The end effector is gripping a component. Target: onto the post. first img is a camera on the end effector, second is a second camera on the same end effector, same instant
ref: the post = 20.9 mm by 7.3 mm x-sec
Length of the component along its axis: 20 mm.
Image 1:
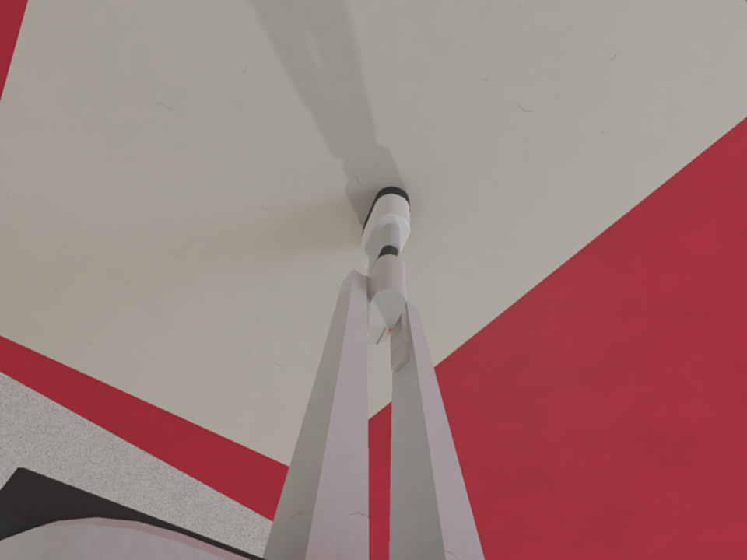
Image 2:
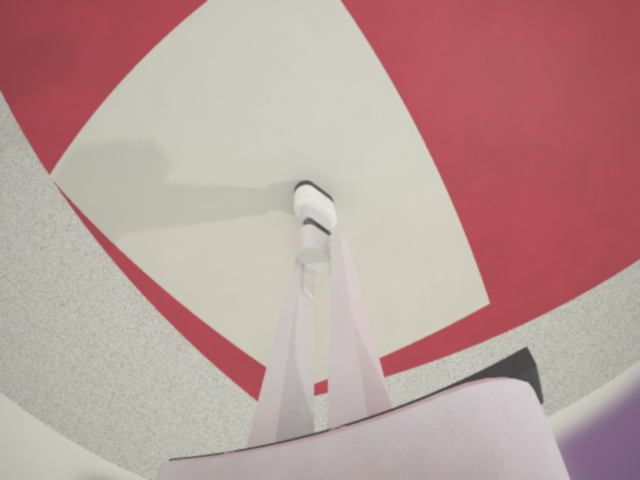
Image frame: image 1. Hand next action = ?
It's lined up and straight, so guide it straight on.
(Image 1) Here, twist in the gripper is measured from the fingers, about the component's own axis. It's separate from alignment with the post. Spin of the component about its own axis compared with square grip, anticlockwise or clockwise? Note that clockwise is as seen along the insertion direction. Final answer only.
Anticlockwise
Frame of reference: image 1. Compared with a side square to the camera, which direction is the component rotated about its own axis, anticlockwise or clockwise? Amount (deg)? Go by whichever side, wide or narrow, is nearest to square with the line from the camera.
19.6° clockwise
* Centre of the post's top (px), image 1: [383, 264]
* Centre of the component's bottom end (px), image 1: [382, 281]
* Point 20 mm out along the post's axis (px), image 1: [381, 297]
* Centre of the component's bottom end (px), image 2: [318, 239]
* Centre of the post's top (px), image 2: [317, 228]
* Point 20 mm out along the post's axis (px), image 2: [319, 250]
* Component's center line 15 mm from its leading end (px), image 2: [320, 257]
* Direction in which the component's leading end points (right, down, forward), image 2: [-0.06, -0.56, 0.82]
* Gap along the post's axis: 10.5 mm
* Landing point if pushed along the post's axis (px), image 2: [317, 228]
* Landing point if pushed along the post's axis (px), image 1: [383, 265]
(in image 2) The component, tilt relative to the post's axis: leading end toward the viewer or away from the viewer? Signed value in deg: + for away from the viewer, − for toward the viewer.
0.2
